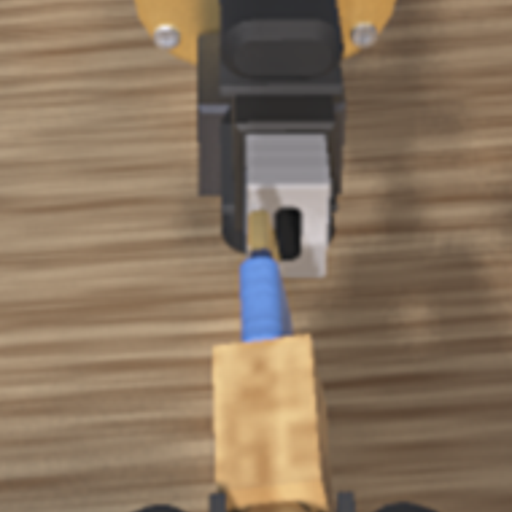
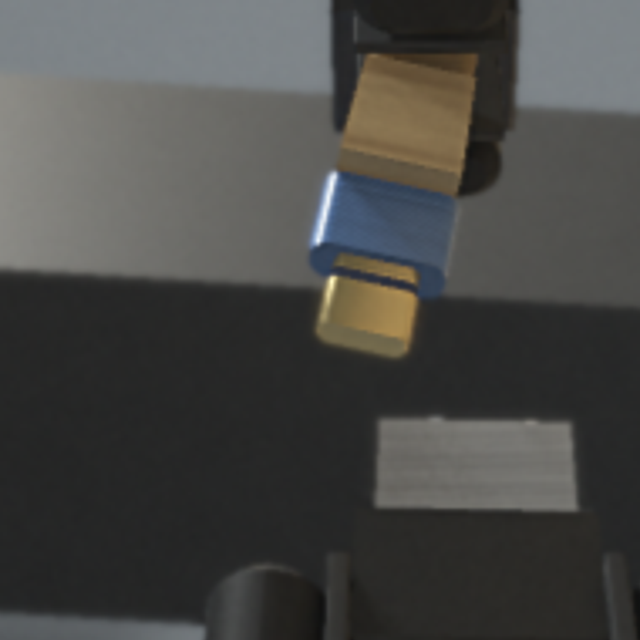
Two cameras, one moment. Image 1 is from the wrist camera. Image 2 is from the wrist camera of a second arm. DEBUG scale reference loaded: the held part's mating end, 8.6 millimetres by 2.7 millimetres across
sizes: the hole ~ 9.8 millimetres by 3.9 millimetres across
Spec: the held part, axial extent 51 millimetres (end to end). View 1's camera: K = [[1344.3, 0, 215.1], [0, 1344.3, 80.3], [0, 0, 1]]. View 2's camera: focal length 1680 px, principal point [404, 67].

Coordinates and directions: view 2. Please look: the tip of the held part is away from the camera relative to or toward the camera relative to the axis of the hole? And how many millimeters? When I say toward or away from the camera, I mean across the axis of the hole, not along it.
Toward, 4 mm
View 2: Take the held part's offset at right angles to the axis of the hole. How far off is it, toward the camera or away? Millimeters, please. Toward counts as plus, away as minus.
+4 mm
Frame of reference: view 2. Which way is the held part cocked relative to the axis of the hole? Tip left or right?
Left
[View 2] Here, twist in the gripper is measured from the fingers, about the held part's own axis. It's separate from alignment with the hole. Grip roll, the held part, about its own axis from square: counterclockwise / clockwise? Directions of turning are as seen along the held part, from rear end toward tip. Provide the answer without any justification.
Counterclockwise
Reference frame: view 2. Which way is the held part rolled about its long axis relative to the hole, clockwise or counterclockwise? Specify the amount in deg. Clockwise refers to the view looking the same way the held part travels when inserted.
Counterclockwise, 10°
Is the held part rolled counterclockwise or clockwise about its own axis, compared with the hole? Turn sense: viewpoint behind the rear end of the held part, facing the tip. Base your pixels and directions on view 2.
Counterclockwise
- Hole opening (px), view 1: [287, 234]
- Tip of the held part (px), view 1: [262, 232]
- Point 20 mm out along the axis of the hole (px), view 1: [295, 348]
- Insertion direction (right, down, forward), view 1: [0.00, -0.59, 0.81]
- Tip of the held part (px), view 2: [361, 340]
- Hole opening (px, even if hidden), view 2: [473, 459]
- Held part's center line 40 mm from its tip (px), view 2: [415, 91]
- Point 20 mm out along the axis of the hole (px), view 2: [471, 303]
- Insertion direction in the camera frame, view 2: [-0.02, 0.57, -0.82]
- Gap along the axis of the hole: 11 mm
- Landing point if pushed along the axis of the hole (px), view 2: [356, 427]
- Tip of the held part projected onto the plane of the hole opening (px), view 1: [259, 174]
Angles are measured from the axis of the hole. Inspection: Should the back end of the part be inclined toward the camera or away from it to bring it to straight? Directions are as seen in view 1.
The back end should be inclined 6° toward the camera.
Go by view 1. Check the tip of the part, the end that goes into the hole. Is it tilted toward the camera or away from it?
Toward the camera
